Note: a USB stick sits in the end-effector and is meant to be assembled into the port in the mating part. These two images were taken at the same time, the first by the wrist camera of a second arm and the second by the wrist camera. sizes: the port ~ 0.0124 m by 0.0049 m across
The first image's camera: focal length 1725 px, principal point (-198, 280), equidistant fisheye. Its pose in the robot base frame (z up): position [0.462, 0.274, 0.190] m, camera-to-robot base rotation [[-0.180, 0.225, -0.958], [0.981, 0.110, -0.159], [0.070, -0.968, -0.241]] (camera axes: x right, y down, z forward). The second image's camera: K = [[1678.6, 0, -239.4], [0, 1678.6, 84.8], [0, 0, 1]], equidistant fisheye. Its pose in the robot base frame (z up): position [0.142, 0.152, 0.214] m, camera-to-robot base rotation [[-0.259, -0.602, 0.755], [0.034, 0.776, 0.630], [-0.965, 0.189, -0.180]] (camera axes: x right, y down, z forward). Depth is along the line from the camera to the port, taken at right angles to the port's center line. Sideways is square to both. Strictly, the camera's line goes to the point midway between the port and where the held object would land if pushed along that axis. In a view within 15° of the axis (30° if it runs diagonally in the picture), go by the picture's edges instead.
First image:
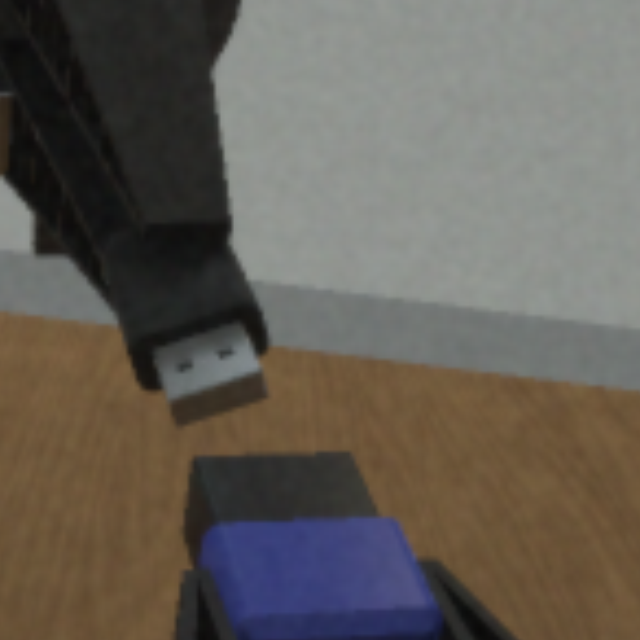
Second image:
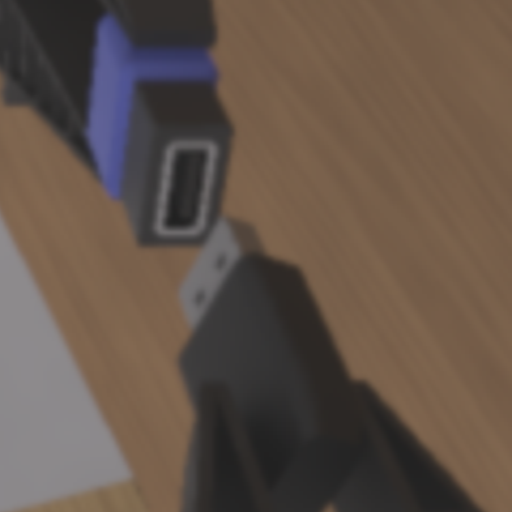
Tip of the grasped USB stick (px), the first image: (219, 399)
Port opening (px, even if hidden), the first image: (266, 492)
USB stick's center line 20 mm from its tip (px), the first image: (188, 317)
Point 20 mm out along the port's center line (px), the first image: (230, 397)
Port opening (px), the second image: (185, 188)
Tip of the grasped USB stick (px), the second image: (215, 258)
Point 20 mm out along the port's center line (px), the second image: (221, 276)
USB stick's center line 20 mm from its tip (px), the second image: (255, 359)
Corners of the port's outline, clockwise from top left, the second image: (173, 147), (210, 147), (197, 229), (161, 229)
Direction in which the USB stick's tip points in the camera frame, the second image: [0.00, -0.47, 0.88]
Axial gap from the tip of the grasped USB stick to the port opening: 18.5 mm
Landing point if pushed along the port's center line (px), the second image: (182, 177)
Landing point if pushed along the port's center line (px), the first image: (252, 488)
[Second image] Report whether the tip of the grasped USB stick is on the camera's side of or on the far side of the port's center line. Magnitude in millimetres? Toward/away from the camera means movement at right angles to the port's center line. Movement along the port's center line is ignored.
1.8 mm to the camera's side
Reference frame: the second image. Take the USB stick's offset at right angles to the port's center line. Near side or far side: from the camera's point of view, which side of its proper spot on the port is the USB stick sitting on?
Near side
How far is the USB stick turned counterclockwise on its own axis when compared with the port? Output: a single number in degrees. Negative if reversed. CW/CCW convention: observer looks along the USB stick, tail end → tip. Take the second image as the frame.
-20
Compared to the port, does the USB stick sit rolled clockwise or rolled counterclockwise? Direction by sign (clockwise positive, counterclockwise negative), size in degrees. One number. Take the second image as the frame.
20
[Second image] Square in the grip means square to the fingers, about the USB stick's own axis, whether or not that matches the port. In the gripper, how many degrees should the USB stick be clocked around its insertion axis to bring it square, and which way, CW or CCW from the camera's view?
20° CCW
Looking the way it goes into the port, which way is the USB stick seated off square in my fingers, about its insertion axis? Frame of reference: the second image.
Clockwise
